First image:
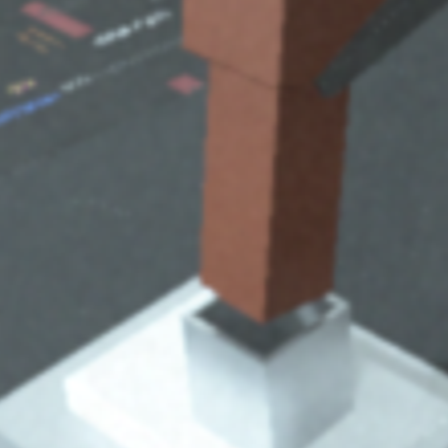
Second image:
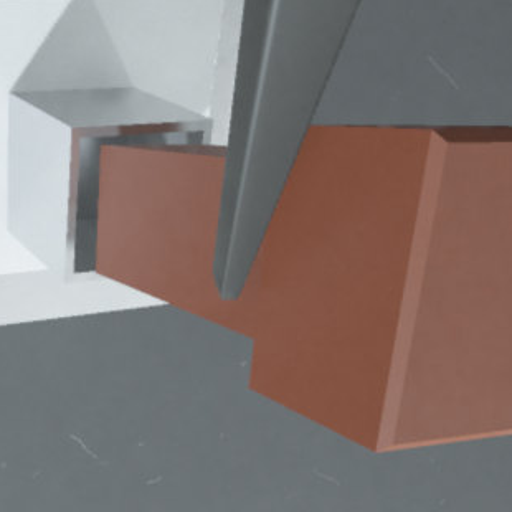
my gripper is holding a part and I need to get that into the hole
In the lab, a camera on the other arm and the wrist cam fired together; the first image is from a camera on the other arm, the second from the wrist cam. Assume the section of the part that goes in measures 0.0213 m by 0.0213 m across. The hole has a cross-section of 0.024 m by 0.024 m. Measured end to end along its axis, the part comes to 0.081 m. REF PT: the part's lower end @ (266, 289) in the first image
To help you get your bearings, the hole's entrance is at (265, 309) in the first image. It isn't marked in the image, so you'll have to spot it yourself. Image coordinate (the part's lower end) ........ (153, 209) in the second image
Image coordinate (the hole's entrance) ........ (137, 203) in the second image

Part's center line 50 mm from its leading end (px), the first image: (280, 84)
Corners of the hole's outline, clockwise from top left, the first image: (190, 314), (265, 265), (339, 305), (264, 358)
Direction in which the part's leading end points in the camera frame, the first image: [-0.10, 0.92, 0.37]
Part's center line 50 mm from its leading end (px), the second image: (331, 249)
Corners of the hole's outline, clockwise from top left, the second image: (80, 138), (203, 130), (187, 261), (73, 273)
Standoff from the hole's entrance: 0.006 m
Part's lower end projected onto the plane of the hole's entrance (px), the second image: (139, 200)
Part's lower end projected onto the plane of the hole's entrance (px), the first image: (267, 309)

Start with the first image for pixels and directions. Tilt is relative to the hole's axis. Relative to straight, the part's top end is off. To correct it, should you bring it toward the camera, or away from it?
toward

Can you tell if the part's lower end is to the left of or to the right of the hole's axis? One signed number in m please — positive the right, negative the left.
0.001

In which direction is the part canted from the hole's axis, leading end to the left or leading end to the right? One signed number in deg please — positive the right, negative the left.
-7

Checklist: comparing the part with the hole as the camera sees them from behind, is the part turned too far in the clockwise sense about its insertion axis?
Yes
